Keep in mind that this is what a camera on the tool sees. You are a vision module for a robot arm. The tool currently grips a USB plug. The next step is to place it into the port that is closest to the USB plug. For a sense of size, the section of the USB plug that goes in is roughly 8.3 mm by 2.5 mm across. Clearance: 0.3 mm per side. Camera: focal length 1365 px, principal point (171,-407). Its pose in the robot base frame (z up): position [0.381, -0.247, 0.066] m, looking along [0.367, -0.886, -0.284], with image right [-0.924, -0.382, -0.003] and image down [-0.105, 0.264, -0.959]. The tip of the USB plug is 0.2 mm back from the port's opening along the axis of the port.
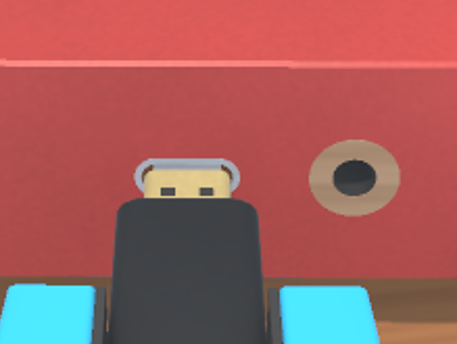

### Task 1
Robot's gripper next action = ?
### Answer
It's lined up and straight, so guide it straight in.
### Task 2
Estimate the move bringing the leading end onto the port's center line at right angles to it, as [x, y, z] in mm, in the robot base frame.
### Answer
[0.0, 0.0, 0.0]
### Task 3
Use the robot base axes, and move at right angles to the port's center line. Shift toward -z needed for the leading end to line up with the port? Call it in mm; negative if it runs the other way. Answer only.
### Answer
0.0
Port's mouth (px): (187,177)
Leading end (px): (187,178)
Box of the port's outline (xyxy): [141, 163, 232, 190]
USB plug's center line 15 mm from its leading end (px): (187,299)
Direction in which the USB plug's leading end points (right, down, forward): [0.01, -0.28, 0.96]
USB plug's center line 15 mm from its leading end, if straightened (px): (187,299)
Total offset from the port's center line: 0.0 mm
